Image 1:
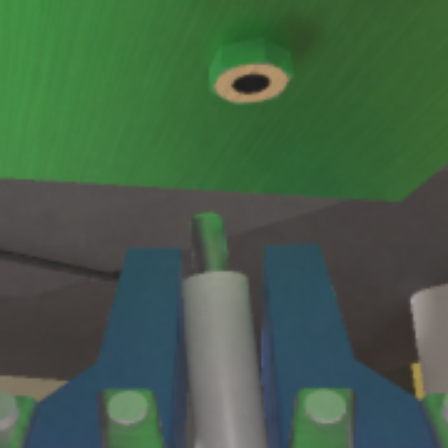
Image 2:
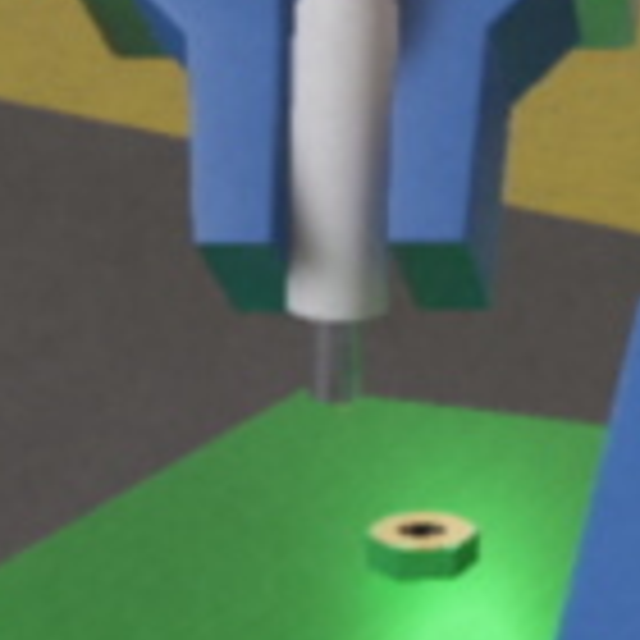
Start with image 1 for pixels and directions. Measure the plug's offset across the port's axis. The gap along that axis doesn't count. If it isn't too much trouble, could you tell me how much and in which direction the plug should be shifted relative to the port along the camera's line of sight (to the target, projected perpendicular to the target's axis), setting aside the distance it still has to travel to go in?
9.7 mm toward the camera
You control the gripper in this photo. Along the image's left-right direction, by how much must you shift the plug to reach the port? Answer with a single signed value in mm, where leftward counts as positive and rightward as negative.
-8.6 mm
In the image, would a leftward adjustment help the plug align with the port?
No
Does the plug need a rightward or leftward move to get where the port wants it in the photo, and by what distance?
Rightward, 8.6 mm
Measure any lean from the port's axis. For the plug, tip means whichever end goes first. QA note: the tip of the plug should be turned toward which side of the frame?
Right
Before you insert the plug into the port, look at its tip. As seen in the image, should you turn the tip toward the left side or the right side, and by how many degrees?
The right side, 2.9 degrees
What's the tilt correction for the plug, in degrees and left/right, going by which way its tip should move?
2.9° right
